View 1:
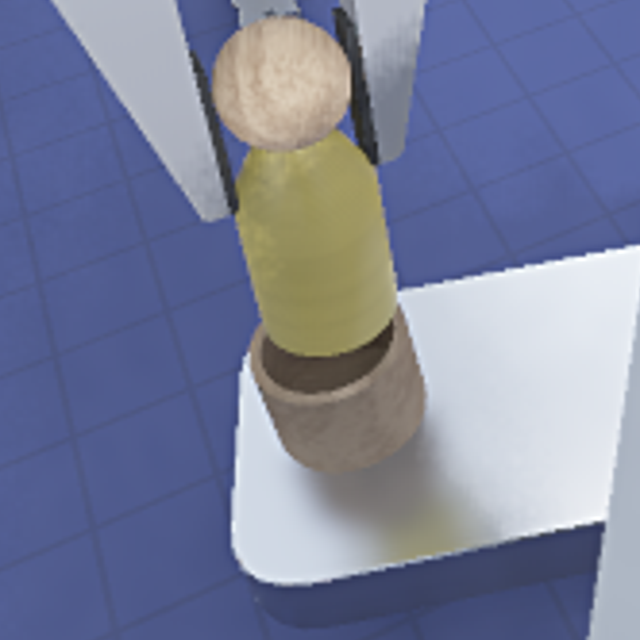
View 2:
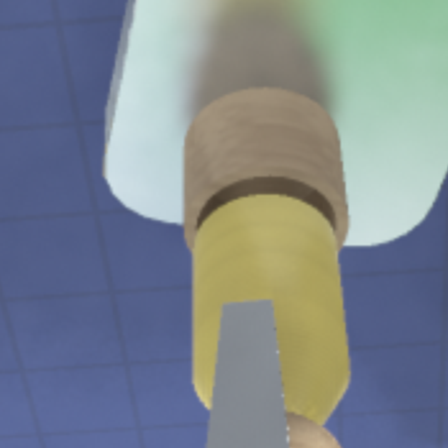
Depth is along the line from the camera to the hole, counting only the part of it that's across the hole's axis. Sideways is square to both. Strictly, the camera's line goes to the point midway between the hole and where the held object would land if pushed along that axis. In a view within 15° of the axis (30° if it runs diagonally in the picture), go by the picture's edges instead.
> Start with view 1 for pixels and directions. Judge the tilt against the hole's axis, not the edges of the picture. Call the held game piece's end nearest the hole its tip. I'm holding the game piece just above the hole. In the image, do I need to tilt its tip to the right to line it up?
Yes
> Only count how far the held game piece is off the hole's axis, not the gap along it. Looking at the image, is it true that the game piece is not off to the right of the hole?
No
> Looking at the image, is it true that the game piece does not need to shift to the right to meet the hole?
Yes
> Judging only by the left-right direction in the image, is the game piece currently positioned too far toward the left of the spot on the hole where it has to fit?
No
